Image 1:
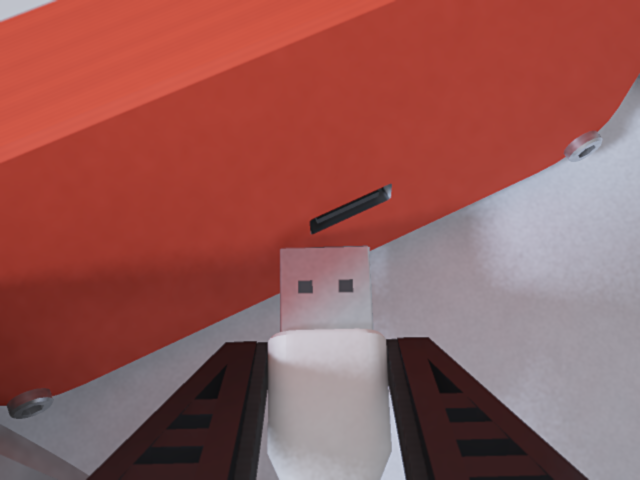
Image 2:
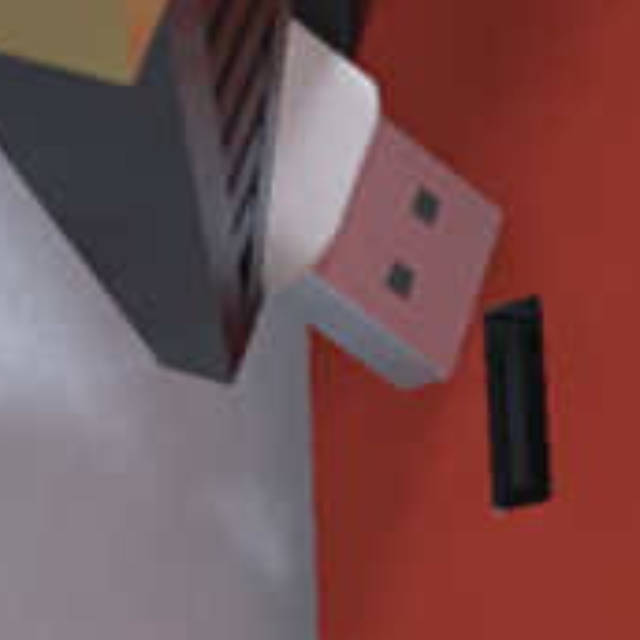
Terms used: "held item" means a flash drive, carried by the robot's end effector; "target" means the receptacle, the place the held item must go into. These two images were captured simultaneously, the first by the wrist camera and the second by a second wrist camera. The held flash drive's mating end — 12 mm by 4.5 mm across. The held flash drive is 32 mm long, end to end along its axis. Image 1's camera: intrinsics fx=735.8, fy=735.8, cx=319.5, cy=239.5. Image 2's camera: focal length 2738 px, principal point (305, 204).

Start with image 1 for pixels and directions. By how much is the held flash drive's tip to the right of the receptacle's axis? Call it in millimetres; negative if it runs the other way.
-6.0
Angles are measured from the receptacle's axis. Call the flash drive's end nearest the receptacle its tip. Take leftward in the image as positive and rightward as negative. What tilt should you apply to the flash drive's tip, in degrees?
24°
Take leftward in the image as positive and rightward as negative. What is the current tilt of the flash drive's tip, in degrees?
-24°
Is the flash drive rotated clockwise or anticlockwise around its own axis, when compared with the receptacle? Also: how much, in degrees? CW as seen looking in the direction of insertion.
Clockwise, 1°
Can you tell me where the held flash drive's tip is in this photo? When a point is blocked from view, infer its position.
(324, 252)
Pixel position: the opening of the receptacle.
(351, 209)
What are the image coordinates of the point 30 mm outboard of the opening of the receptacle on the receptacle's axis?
(461, 405)
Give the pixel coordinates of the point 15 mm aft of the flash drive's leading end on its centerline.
(327, 360)
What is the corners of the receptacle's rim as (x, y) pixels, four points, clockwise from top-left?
(309, 220), (392, 182), (390, 199), (310, 235)
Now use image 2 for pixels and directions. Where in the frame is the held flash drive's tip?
(455, 302)
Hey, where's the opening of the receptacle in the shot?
(516, 403)
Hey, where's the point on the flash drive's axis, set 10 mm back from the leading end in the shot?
(336, 211)
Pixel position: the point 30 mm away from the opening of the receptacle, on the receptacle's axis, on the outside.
(111, 337)
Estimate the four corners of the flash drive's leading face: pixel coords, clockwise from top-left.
(457, 229), (507, 212), (452, 379), (401, 393)
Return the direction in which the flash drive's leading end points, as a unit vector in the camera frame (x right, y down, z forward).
[0.72, 0.54, 0.44]
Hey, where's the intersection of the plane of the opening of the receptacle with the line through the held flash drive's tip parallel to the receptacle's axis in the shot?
(499, 311)
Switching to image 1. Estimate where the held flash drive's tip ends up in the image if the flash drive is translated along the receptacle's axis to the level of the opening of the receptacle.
(312, 229)
